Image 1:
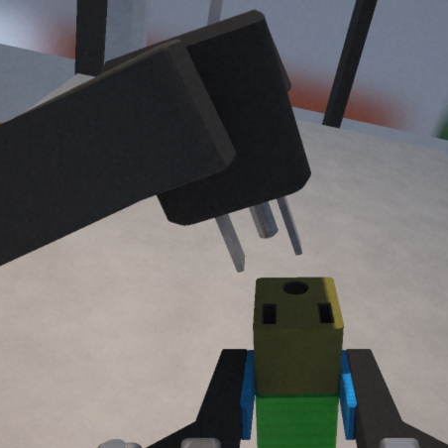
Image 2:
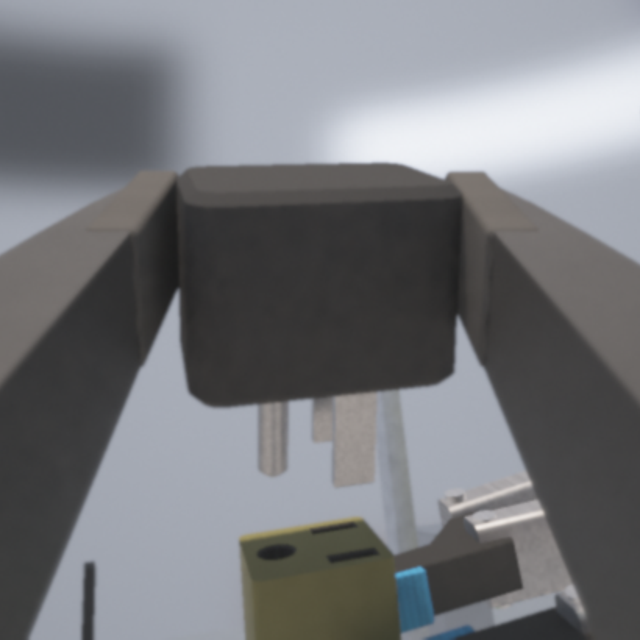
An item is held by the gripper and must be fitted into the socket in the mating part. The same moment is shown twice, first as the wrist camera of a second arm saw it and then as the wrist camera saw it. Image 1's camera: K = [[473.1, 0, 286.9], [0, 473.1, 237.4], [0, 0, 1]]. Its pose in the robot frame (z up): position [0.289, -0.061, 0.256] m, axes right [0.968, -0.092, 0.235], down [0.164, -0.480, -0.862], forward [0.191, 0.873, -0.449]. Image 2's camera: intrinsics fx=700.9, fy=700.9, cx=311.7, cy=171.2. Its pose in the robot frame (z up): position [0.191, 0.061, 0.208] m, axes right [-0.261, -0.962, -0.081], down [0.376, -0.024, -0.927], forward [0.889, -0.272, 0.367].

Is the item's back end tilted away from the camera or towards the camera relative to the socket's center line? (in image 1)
Towards
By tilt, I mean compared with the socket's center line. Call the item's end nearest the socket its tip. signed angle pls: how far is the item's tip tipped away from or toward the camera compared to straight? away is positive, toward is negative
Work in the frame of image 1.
+2°
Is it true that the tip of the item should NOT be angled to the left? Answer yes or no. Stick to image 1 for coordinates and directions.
no
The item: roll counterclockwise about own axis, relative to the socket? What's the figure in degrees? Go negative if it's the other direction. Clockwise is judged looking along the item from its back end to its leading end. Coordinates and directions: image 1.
1
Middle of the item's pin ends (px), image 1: [269, 246]
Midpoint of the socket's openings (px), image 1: [296, 300]
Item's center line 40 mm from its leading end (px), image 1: [203, 65]
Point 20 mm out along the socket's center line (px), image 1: [297, 222]
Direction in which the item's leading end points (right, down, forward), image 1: [0.29, 0.85, 0.44]
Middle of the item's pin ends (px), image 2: [309, 464]
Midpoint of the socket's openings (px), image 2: [312, 545]
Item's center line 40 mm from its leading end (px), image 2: [312, 214]
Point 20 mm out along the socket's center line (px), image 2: [302, 418]
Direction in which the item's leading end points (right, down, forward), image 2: [-0.01, 0.99, 0.15]
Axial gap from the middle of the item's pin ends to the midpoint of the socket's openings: 14 mm
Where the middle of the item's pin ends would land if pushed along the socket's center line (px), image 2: [317, 560]
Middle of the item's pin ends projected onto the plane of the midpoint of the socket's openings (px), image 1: [270, 299]
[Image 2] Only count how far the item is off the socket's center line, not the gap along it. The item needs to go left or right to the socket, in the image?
Left
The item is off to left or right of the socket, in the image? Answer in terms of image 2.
Right
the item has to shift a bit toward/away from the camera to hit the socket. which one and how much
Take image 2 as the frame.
away, 6 mm
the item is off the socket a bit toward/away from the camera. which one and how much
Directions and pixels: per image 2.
toward, 6 mm
